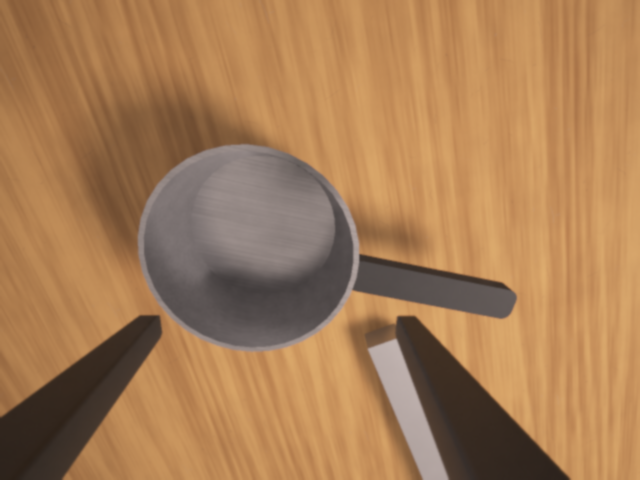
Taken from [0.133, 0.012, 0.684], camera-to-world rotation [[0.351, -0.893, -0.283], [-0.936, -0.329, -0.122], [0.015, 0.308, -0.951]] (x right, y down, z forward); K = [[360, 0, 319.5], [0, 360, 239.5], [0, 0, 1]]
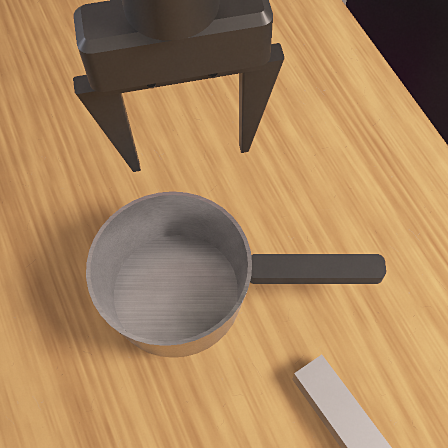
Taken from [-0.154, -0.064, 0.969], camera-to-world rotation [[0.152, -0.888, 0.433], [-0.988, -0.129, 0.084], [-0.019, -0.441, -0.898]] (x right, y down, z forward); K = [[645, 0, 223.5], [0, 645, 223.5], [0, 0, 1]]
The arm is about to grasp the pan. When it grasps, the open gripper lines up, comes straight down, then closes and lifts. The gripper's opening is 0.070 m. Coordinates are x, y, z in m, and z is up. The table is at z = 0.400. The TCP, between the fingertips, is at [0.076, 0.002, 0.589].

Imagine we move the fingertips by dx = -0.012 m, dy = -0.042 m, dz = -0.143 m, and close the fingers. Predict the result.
It's held firmly, and lifts cleanly.

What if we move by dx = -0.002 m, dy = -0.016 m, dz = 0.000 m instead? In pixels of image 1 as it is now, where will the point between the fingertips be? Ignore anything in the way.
[326, 344]

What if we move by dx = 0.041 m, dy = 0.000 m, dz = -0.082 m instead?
[322, 164]

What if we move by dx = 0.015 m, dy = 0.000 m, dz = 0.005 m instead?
[295, 289]

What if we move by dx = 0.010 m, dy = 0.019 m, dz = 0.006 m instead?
[220, 284]

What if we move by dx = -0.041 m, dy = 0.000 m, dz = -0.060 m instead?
[264, 328]

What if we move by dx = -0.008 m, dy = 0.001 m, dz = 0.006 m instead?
[265, 356]

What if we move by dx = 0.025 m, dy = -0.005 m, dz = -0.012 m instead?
[322, 243]

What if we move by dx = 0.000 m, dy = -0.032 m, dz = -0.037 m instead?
[362, 300]
